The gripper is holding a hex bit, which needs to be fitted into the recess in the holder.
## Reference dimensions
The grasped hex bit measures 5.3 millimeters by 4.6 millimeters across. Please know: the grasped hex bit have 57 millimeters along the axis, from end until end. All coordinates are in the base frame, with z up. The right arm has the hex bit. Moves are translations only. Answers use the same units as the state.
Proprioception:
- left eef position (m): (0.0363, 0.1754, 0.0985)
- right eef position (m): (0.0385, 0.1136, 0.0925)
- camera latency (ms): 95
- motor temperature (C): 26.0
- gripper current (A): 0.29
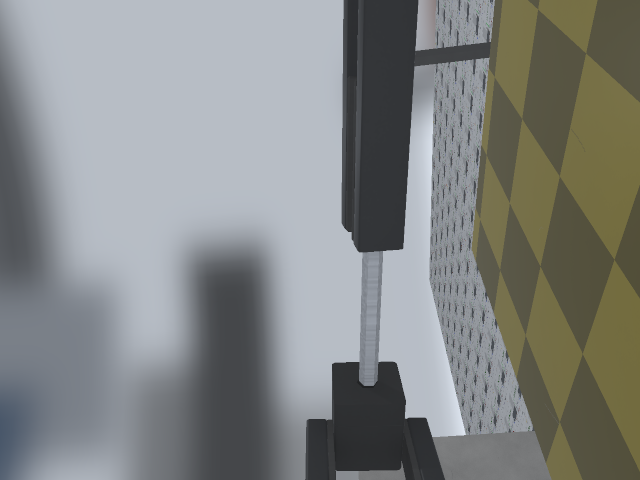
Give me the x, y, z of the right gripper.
(0.0385, 0.1136, 0.0925)
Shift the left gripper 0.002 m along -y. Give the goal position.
(0.0363, 0.1734, 0.0985)
